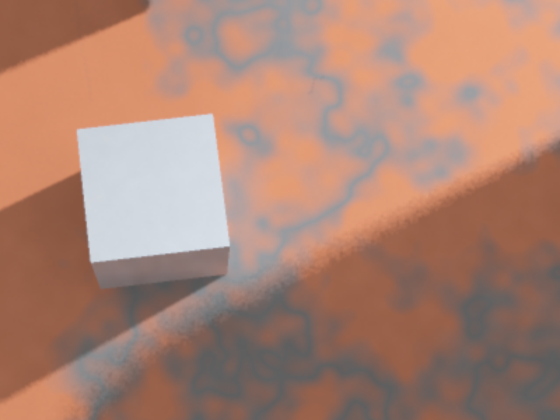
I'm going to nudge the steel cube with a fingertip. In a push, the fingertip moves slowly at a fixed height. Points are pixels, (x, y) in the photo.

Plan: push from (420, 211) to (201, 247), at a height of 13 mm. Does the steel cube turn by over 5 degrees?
Yes
